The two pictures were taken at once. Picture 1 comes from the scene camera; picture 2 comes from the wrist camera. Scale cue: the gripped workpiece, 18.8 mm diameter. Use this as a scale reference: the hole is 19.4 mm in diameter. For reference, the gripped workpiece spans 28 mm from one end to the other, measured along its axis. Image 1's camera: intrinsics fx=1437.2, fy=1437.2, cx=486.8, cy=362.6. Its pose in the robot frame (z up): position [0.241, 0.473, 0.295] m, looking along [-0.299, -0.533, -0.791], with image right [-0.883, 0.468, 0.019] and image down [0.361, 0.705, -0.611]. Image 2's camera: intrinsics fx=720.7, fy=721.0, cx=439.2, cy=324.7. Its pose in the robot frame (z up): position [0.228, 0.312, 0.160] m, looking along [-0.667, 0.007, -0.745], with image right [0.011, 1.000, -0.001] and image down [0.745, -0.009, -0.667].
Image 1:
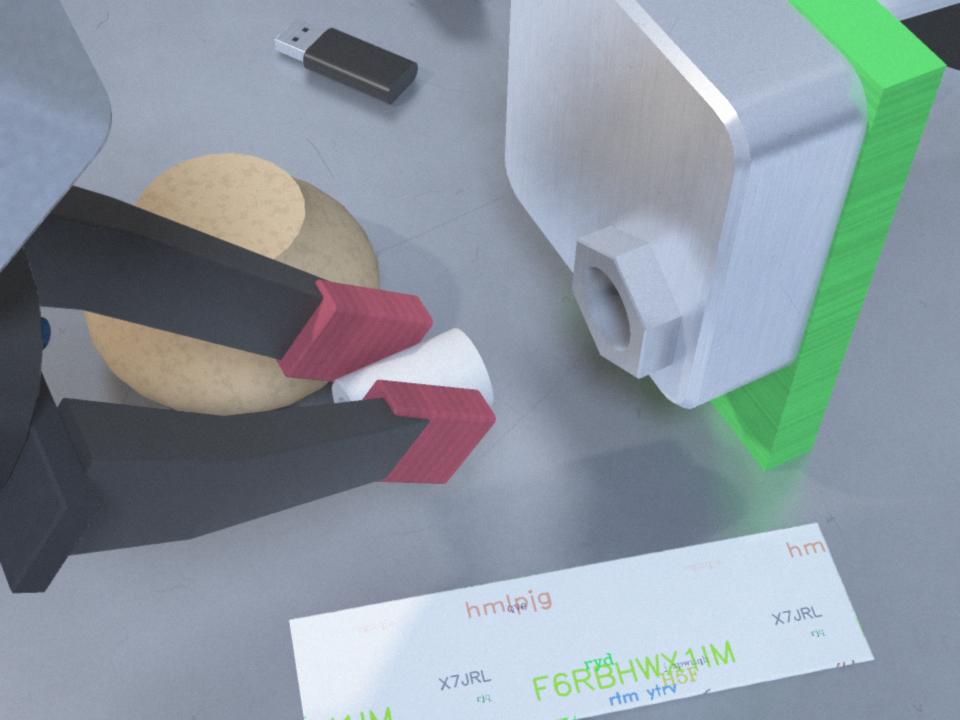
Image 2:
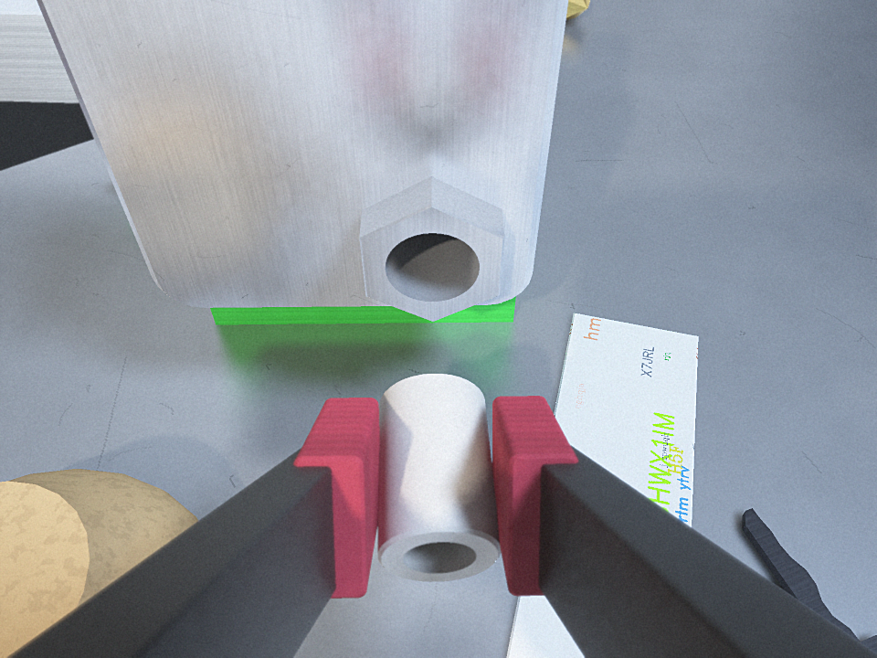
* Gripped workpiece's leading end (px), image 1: (471, 369)
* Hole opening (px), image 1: (606, 309)
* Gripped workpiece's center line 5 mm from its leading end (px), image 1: (450, 378)
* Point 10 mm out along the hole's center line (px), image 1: (566, 325)
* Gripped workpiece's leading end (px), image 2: (432, 406)
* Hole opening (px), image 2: (432, 269)
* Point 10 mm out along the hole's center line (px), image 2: (432, 304)
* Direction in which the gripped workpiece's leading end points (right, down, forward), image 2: [-0.05, -0.74, 0.67]
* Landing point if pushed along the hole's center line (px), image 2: (431, 276)
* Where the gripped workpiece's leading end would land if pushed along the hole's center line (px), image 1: (605, 314)
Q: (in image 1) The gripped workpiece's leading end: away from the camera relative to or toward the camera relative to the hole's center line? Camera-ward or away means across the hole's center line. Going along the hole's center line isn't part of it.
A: Away
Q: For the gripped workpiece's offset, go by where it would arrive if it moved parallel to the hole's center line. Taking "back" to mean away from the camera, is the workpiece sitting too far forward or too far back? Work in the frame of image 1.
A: too far back
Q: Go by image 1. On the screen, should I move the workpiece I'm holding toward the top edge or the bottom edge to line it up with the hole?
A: top
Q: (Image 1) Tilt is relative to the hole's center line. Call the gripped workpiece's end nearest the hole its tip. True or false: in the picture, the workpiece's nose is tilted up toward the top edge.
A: True
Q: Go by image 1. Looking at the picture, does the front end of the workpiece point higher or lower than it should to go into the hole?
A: higher
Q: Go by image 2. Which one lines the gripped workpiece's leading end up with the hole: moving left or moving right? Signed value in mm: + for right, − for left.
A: 0.2
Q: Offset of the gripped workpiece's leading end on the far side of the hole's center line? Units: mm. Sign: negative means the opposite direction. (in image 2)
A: 2.1
